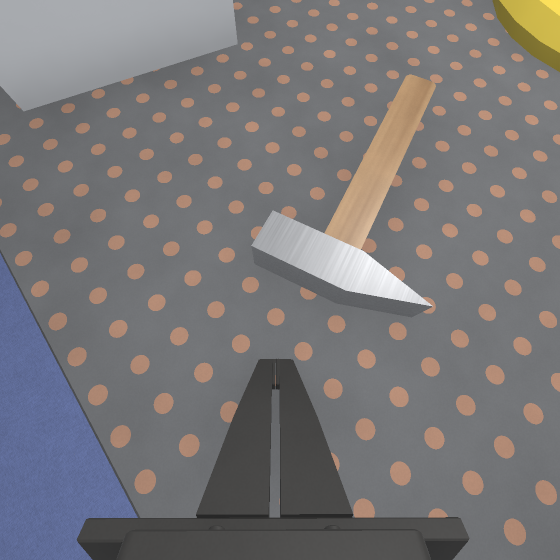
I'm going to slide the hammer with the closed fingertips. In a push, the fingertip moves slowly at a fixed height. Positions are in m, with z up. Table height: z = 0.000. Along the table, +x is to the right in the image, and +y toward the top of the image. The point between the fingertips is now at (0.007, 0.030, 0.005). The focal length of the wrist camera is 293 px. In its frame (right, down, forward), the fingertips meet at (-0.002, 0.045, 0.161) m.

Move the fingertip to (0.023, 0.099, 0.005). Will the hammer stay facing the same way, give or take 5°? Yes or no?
No

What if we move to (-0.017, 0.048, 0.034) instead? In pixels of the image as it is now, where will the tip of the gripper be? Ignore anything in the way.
(225, 316)

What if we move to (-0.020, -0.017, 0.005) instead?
(221, 459)
